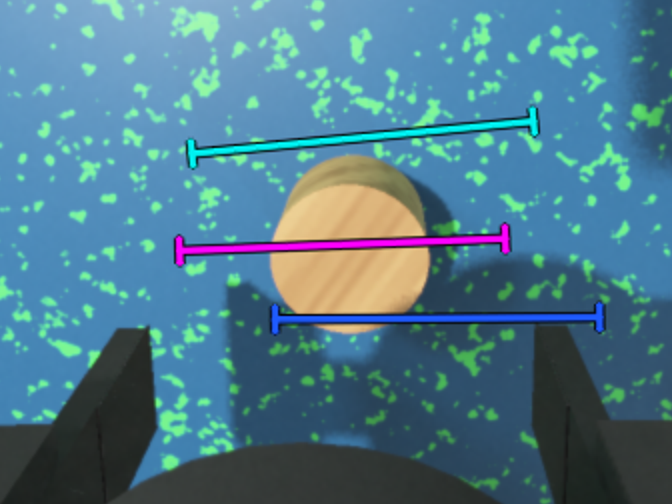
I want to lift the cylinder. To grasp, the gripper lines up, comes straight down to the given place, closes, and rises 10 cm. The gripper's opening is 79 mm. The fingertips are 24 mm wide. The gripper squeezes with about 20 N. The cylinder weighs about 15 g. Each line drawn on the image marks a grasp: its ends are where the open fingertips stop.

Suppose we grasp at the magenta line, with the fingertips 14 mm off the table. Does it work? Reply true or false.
true
